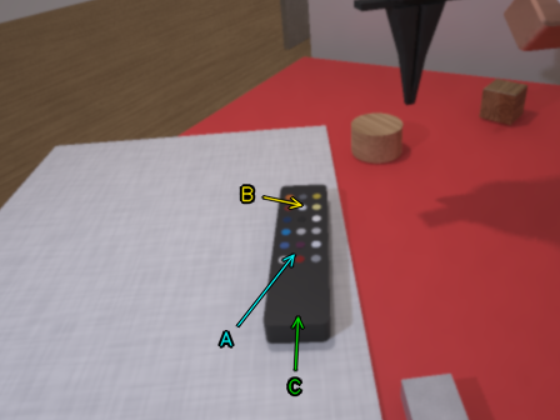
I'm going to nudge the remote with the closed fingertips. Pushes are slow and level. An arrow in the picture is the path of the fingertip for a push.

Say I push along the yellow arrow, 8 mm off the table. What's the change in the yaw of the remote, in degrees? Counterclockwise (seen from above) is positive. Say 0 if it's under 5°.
-13
